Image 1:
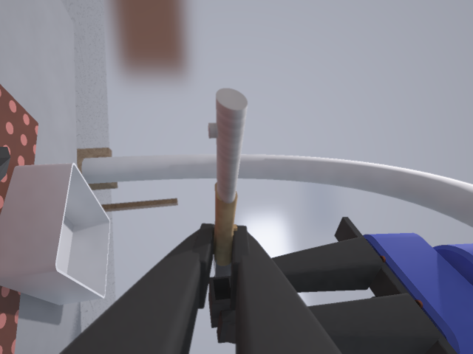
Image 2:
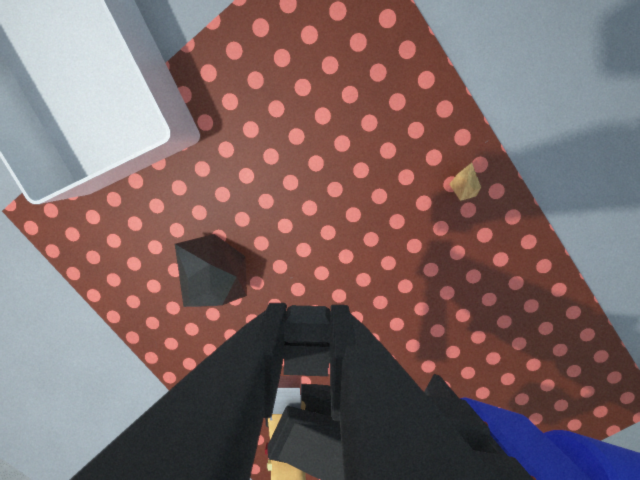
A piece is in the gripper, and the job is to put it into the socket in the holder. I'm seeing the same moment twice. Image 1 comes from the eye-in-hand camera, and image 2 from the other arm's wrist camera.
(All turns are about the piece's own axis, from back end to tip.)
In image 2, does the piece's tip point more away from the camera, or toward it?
toward
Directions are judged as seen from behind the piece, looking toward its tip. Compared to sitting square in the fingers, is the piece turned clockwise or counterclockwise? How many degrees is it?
11.3° counterclockwise
